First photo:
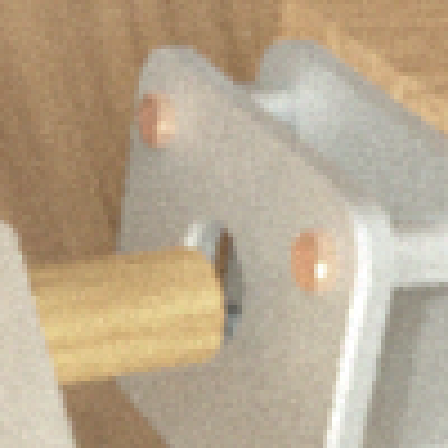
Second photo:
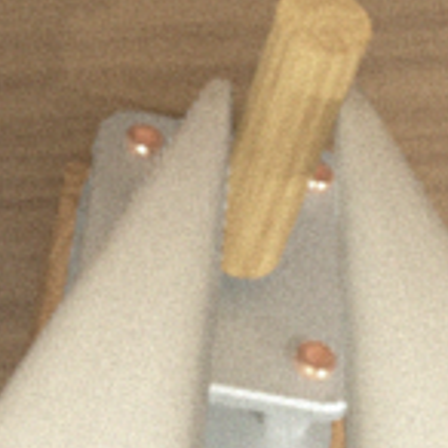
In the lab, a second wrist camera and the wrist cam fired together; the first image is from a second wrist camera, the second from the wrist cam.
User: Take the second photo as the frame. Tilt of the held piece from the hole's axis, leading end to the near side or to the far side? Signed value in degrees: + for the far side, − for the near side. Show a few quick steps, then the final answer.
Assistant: Leading end at (241, 244)
30 mm back along its center line: (310, 57)
If it were straight, that would be at (318, 51)
The difference has a component of 7.9 px to the near side
At about 6.69 px/mm, that's 7.9 / 6.69 = 1.2 mm
Its tail end leans asin(1.2 / 30) = 2° that way, so its leading end points to the far side
Answer: 2
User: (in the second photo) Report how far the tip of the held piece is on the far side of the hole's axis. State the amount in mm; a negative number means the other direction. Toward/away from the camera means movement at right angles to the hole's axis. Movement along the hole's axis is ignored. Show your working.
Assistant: The second photo: leading end at (241, 244), hole at (237, 240)
The first photo: leading end at (194, 303), hole at (212, 281)
Let g be the gap along the axis, d the offset away from the second photo's camera, and s the offset to the right in the second photo
s ≈ 0.6 mm
In the second photo it looks -0.2 mm out along the axis: 0.67 g + 0.75 d = -0.2
In the first photo it looks 1.6 mm across the axis (down is positive): -0.68 d - 0.73 s = 1.6
Solving: g = 3.1 mm, d = -3.0 mm
Answer: -3.0
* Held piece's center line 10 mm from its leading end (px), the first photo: (78, 321)
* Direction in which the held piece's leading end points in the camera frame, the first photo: [0.93, -0.14, 0.34]
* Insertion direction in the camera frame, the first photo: [0.94, -0.10, 0.33]
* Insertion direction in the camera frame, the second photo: [-0.25, 0.69, 0.68]
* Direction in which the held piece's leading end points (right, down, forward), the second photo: [-0.23, 0.67, 0.70]
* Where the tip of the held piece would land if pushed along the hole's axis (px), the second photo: (234, 261)
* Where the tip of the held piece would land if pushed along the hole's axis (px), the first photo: (229, 300)
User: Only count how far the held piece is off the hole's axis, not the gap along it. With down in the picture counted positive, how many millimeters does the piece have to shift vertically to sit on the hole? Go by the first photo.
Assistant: -1.6 mm
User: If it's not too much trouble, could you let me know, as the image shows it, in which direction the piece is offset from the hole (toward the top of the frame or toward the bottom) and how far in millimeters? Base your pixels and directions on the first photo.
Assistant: Toward the bottom of the frame, 1.6 mm
